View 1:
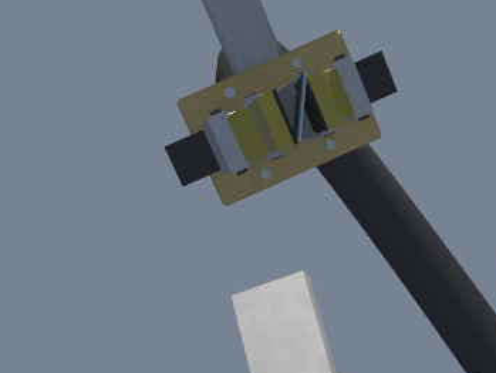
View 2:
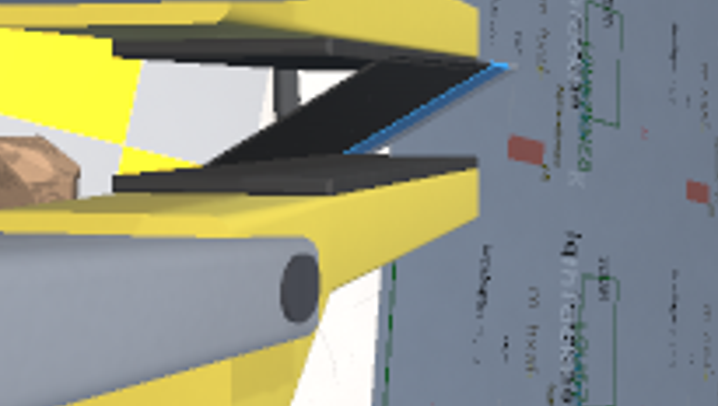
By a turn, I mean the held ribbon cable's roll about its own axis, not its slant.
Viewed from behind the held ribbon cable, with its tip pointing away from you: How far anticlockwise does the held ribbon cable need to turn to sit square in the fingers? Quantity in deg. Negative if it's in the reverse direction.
-29

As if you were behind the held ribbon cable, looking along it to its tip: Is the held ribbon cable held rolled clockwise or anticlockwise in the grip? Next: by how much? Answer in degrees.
29° anticlockwise

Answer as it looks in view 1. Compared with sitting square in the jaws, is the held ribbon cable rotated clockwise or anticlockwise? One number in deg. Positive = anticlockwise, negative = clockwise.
-29

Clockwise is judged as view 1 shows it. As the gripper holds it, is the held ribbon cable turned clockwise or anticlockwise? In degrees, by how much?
29° clockwise
